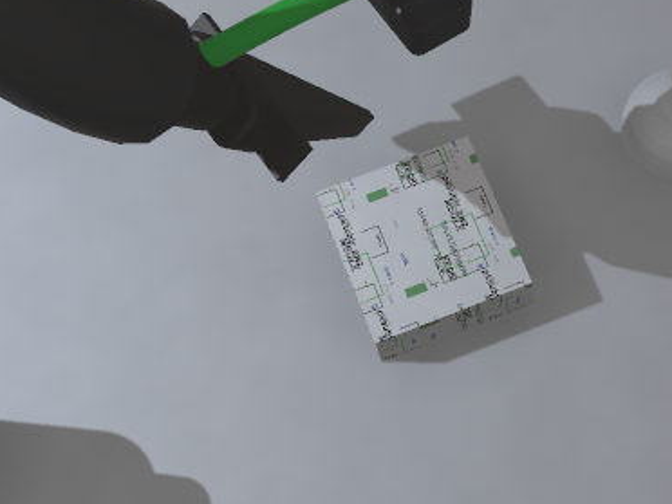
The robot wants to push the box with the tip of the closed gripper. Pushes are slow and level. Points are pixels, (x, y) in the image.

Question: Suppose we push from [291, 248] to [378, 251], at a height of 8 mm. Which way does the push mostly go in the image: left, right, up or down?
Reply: right

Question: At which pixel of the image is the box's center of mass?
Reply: [424, 247]

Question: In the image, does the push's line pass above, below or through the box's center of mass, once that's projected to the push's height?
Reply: Through it

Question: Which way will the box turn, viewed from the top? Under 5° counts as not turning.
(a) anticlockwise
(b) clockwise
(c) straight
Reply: c
